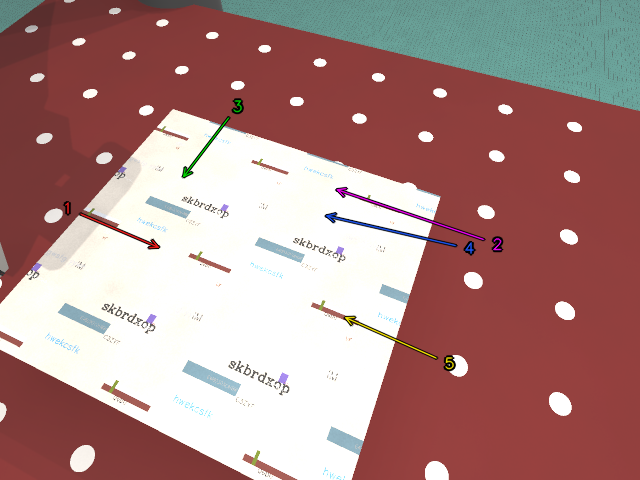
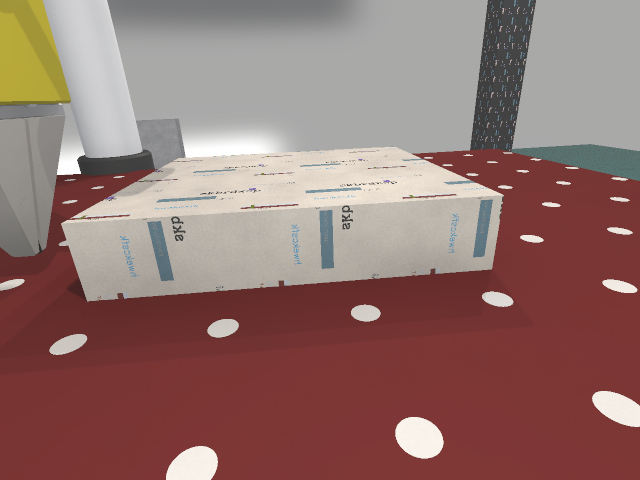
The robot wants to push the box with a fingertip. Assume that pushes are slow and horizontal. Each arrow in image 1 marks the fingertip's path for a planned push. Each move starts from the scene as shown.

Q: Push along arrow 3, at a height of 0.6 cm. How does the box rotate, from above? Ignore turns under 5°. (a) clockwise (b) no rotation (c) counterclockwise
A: c

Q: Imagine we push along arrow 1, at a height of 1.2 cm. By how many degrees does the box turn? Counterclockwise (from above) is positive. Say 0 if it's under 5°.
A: 0

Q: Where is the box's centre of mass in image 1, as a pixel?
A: (238, 272)

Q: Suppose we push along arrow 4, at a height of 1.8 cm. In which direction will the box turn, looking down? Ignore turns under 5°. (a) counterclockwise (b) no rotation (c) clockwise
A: a

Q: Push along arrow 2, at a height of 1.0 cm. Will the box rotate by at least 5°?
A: Yes
